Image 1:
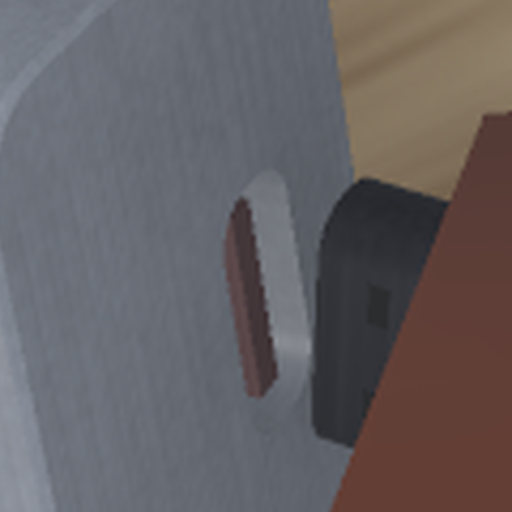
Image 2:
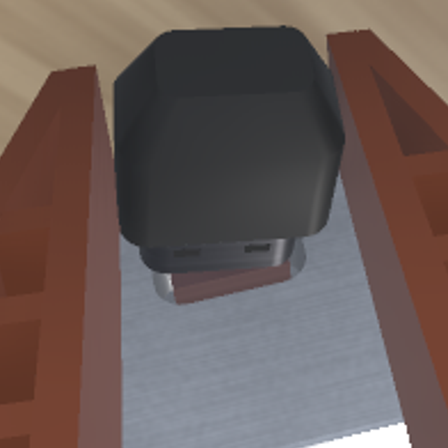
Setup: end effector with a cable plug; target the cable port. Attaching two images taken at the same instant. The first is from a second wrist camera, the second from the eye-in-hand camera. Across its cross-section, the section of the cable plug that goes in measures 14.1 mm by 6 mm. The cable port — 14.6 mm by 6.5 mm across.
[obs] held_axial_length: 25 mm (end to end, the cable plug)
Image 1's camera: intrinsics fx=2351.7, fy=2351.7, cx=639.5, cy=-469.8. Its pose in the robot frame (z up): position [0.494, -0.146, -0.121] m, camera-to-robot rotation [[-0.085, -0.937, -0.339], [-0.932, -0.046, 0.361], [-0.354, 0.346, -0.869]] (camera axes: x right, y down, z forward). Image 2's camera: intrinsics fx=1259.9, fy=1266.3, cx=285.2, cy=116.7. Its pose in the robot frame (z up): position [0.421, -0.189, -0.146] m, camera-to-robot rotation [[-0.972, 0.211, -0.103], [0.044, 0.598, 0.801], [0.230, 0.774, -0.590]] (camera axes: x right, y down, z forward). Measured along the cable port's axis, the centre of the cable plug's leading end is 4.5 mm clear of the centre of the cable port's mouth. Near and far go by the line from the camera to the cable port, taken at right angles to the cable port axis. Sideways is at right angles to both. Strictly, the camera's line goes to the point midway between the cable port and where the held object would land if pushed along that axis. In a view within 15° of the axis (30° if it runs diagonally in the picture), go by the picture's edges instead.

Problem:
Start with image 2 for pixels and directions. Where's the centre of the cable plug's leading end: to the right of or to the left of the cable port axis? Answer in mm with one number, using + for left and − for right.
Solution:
0.8
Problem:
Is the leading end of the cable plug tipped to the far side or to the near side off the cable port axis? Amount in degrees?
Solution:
0°
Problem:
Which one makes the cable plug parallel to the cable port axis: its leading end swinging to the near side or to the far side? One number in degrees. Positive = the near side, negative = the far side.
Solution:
0
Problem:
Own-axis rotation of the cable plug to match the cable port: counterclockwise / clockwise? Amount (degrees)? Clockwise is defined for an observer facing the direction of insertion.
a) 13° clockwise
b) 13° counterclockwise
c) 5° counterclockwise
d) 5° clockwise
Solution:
c
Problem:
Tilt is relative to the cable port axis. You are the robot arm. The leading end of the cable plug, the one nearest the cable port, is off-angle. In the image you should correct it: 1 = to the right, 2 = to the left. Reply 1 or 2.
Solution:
1
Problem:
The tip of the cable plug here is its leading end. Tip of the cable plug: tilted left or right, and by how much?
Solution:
Left by 8°
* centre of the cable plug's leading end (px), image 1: x=339, y=306
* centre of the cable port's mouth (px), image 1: x=268, y=302
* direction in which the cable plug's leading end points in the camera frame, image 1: [-0.93, -0.18, 0.31]
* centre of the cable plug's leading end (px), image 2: x=216, y=243
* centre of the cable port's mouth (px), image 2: x=228, y=263
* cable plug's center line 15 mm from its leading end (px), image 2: x=225, y=144
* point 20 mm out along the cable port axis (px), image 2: x=209, y=138
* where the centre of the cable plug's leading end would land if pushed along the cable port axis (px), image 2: x=220, y=268
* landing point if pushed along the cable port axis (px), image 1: x=263, y=292
